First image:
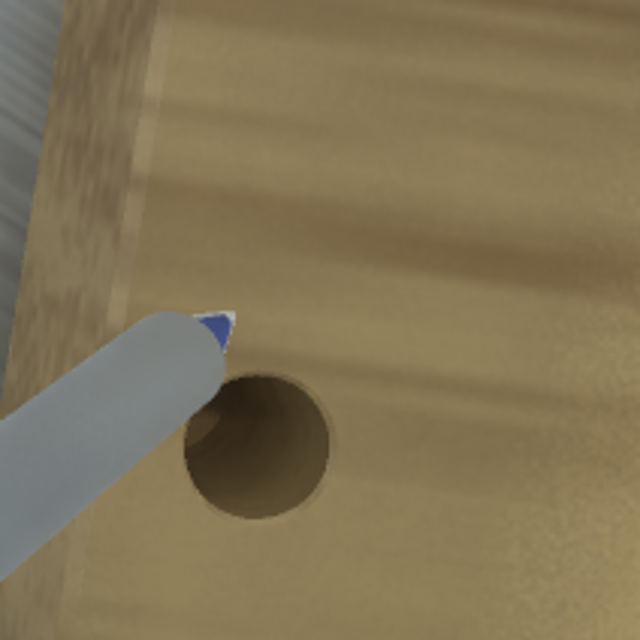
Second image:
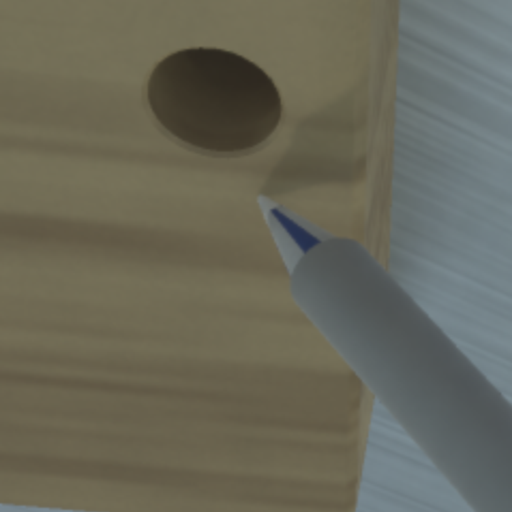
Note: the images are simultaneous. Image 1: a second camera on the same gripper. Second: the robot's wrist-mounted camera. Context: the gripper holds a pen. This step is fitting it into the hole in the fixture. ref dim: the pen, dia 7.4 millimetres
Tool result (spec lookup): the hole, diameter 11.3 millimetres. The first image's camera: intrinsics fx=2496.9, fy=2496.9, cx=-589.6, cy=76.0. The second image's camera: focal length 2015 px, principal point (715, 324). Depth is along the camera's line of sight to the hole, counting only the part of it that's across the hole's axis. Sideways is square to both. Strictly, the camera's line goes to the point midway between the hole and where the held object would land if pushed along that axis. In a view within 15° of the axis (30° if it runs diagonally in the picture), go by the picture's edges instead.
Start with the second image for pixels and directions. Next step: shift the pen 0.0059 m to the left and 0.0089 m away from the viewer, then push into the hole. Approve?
No. That move goes the wrong way. Tilt the pen's back end 29.3 deg to the left and 19.5 deg away from the viewer, pivoting on its leading end. Shift the pen 0.0059 m to the left and 0.0089 m toward the viewer. Then push it straight in.

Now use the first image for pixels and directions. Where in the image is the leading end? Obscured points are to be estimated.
(230, 315)

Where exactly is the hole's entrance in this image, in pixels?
(258, 448)

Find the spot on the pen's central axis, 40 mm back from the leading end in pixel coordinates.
(48, 460)

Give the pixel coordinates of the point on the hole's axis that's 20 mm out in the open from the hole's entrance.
(356, 508)

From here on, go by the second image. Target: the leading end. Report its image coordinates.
(261, 198)

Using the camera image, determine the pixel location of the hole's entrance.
(213, 103)

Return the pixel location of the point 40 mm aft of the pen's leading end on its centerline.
(478, 441)

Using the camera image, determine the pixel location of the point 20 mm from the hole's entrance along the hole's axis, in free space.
(168, 262)

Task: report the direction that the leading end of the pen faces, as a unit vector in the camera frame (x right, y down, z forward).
[-0.56, -0.50, 0.66]

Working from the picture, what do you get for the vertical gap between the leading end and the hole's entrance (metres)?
0.0004 m

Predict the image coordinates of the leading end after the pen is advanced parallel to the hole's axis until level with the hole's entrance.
(262, 195)

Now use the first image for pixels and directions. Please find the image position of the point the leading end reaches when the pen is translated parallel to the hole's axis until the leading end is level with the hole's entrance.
(229, 314)

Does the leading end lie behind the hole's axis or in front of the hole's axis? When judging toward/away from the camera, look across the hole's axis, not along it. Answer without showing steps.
in front

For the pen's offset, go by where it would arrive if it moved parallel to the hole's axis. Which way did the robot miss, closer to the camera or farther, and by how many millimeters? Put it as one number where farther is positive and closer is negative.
-7.2 mm
